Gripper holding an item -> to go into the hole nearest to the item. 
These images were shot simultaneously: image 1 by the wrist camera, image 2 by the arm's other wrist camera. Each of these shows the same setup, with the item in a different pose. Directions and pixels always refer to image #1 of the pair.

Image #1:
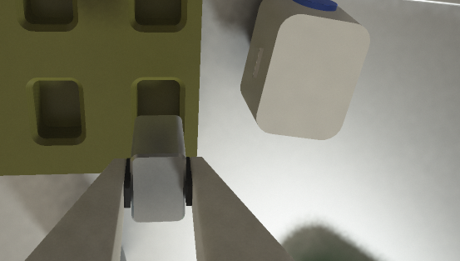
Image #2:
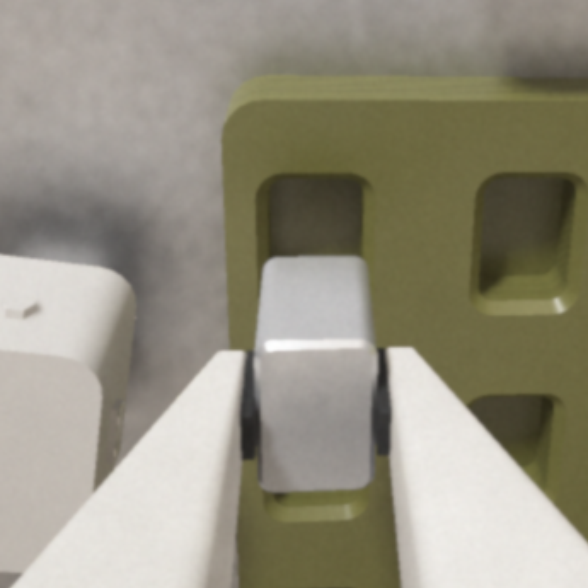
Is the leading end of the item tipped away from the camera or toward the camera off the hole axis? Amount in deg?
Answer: 0°
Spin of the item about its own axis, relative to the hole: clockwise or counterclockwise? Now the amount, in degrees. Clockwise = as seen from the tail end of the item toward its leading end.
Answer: 0°
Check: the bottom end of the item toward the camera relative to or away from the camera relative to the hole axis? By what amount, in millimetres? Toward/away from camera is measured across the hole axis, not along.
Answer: 0 mm
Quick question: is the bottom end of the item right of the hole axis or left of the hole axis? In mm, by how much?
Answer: 0 mm
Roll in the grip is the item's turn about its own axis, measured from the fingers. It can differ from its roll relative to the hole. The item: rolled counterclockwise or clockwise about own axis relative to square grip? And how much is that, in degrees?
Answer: 0°
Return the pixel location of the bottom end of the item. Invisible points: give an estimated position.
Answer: [158, 145]
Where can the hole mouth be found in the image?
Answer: [158, 111]

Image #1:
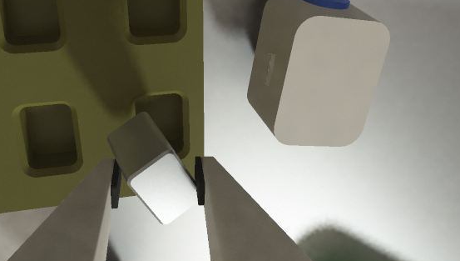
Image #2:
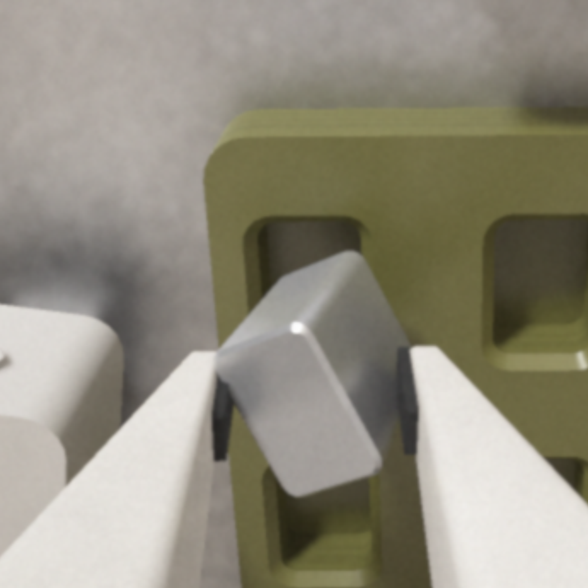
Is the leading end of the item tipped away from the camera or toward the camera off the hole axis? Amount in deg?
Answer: 4° toward
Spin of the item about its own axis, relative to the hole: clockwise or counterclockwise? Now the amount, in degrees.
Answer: 27° counterclockwise
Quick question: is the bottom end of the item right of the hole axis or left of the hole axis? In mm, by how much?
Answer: 7 mm left
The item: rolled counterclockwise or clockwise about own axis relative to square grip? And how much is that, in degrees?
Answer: 29° counterclockwise
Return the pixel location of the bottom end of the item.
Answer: [142, 145]
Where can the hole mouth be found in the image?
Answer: [160, 128]

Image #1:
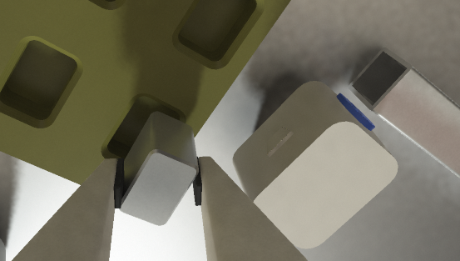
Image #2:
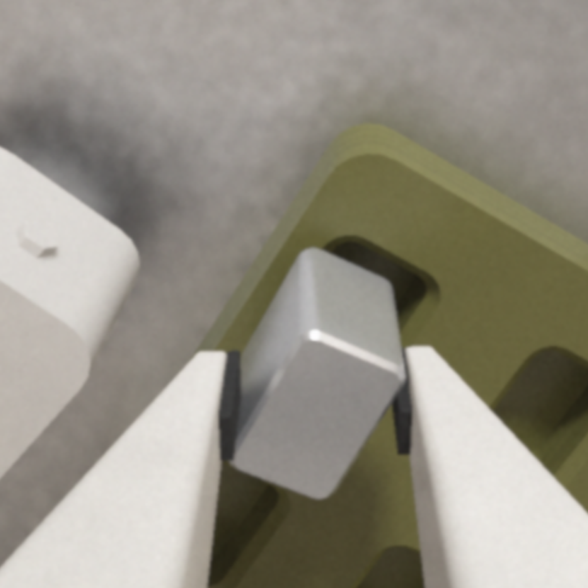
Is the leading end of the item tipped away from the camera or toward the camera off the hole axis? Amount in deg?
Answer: 1° away
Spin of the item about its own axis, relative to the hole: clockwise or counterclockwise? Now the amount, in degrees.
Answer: 3° counterclockwise
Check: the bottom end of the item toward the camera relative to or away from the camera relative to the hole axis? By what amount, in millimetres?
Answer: 2 mm away
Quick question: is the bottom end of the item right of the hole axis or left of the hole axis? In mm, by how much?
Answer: 5 mm right
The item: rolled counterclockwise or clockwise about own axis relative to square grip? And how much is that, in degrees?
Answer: 28° clockwise
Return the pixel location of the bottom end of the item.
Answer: [158, 145]
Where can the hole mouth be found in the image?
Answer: [143, 135]
